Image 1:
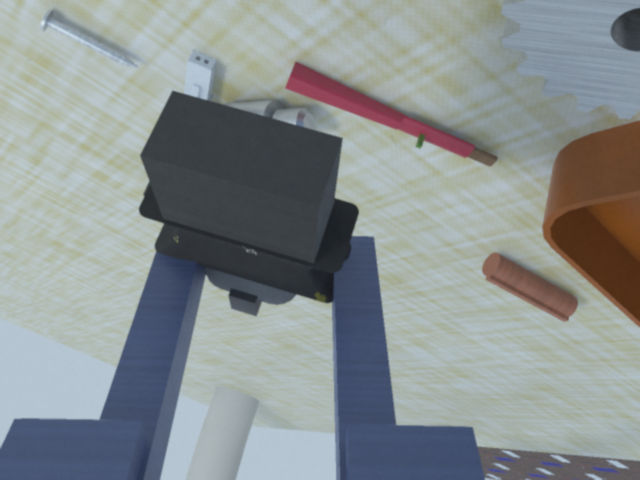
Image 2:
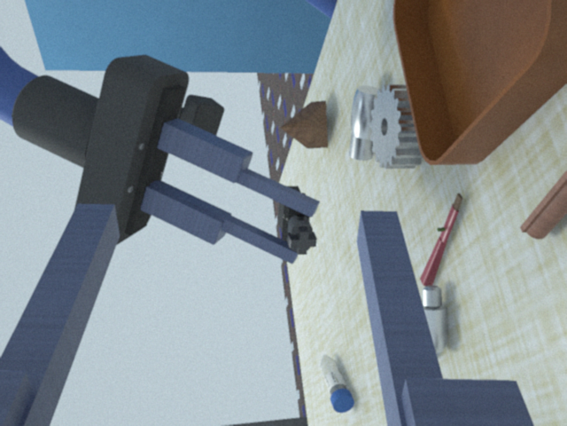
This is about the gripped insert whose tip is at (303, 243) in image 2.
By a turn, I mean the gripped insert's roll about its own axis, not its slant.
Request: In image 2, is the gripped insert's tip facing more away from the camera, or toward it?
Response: Toward

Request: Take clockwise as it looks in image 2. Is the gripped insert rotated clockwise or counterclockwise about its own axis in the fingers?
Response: Counterclockwise

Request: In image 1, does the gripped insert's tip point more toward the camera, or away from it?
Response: Away

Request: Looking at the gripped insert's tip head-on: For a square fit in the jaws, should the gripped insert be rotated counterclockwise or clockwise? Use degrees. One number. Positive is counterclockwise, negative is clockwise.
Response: -16
